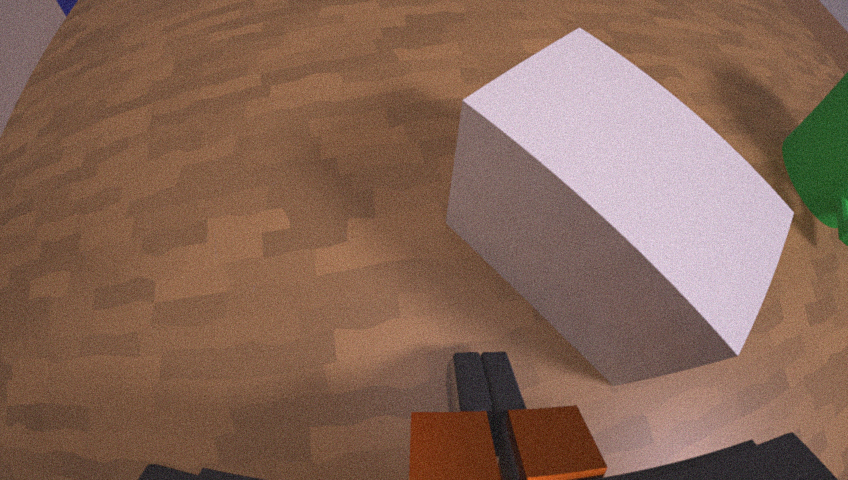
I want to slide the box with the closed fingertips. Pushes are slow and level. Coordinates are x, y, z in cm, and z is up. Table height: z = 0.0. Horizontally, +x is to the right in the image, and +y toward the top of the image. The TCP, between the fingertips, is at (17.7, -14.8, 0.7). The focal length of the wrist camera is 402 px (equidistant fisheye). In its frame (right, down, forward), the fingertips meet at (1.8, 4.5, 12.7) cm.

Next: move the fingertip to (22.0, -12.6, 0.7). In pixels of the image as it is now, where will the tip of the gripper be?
(590, 309)

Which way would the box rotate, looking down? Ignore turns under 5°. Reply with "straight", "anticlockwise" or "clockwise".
anticlockwise

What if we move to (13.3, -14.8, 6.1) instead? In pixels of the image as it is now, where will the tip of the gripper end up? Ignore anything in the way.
(298, 348)

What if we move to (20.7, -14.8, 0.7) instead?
(564, 370)

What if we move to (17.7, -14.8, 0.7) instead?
(478, 376)
